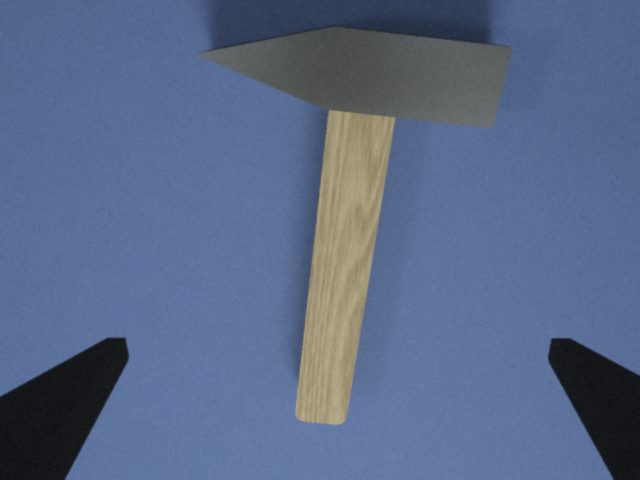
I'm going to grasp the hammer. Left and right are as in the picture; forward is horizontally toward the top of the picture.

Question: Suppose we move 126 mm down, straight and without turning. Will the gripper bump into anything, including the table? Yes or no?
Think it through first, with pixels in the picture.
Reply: Path of the gripper's tip: (335, 347) to (335, 166)
Height above the table: 139 mm to 13 mm
Nothing is in the way.
Answer: No
